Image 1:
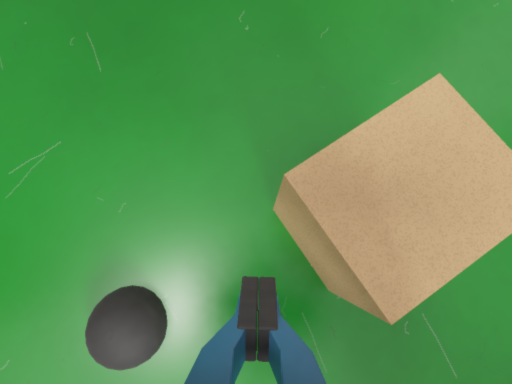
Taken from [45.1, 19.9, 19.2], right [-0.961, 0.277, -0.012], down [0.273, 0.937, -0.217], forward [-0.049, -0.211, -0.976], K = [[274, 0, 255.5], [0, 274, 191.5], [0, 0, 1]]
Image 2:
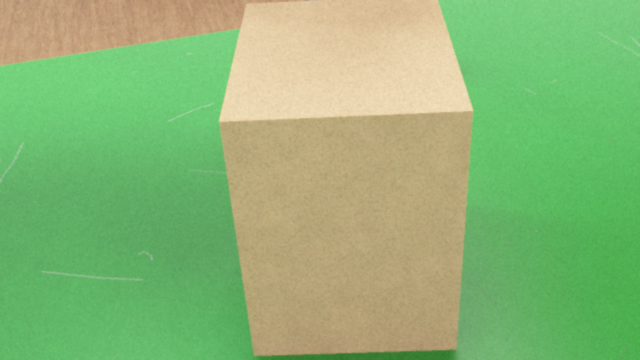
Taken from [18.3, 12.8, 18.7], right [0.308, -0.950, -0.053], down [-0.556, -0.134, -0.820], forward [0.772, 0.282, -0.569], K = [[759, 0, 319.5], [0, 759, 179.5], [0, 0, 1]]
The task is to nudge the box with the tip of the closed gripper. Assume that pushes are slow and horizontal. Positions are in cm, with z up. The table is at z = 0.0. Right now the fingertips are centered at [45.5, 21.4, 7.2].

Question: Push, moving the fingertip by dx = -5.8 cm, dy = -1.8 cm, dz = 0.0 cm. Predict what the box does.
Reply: It slides along with almost no turn.

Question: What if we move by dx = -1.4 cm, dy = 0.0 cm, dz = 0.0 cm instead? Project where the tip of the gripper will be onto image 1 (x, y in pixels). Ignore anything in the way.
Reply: [289, 282]

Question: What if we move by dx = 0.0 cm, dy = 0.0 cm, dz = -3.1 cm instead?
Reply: [258, 283]

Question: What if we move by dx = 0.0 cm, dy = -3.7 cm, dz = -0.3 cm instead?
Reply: [236, 209]

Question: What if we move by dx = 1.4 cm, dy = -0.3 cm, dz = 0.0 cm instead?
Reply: [224, 295]

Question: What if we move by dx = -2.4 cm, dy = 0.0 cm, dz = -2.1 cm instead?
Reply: [304, 272]

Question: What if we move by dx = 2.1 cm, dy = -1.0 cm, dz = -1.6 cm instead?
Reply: [210, 279]

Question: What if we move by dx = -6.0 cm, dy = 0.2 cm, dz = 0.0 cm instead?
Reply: [394, 255]
